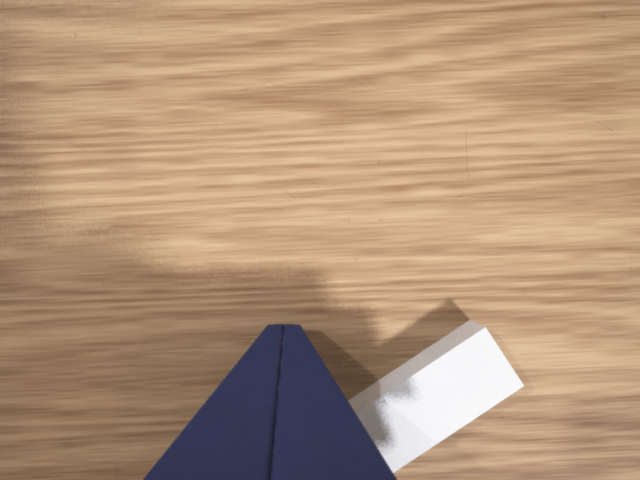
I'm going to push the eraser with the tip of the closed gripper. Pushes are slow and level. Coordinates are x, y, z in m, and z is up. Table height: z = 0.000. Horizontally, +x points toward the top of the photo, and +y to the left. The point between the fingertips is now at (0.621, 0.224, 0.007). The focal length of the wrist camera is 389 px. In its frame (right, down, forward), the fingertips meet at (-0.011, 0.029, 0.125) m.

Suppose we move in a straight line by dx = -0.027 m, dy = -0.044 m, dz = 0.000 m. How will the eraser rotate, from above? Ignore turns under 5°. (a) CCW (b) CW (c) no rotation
a

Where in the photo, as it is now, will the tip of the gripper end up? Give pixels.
(422, 411)

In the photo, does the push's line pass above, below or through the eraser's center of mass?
Below it
